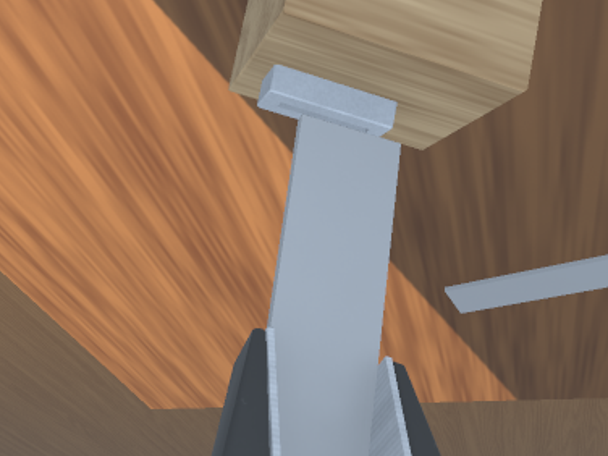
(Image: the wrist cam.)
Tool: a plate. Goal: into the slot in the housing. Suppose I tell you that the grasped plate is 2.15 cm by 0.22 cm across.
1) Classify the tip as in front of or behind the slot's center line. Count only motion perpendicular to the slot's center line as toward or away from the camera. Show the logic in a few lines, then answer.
Tip at (350, 130), slot at (323, 118)
Gap along the axis ≈ 9.7 mm
Pushed straight in, it lands at (358, 86)
Its miss has a component of 36.5 px toward the viewer
Scale that way ≈ 2.03 px/mm
Offset = 36.5 / 2.03 = 18.0 mm
=> in front

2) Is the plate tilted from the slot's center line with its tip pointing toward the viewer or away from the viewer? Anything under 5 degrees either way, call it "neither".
away

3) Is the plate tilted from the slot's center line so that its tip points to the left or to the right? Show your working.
Tip at (350, 130)
50 mm back along its center line: (319, 370)
If it were straight, that would be at (301, 373)
The difference has a component of 15.5 px to the right
At about 5.42 px/mm, that's 15.5 / 5.42 = 2.9 mm
Its rear end leans asin(2.9 / 50) = 3° that way, so its tip points to the left
=> left

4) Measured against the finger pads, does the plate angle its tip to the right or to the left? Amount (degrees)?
0 degrees

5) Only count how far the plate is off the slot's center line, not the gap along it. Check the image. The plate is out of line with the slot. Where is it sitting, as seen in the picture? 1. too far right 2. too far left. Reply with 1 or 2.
1

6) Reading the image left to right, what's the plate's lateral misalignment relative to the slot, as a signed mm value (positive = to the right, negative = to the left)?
+6.0 mm
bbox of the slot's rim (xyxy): [277, 102, 369, 133]
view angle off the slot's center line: 66 degrees
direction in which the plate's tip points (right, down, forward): [0.17, -0.94, 0.29]
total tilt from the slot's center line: 9 degrees
